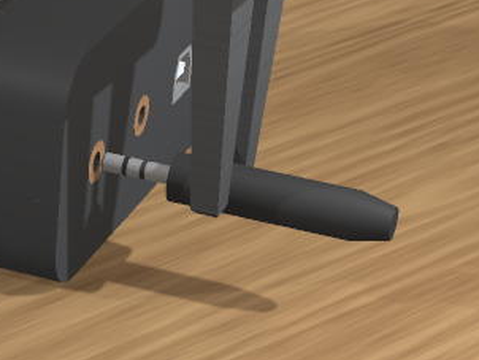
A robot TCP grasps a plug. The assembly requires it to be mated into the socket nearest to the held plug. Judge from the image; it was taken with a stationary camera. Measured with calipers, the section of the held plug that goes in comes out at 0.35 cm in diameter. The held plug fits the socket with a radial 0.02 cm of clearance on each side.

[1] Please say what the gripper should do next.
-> It's lined up and straight, so push it straight in.

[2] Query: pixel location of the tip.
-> x=103, y=161

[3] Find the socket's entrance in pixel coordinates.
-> x=96, y=161

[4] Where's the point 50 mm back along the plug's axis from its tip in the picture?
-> x=363, y=217

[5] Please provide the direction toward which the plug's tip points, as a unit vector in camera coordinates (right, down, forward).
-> [-0.92, -0.22, 0.31]

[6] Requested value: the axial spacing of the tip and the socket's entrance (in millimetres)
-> 1.2 mm

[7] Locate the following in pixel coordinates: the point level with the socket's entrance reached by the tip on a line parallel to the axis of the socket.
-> x=97, y=159
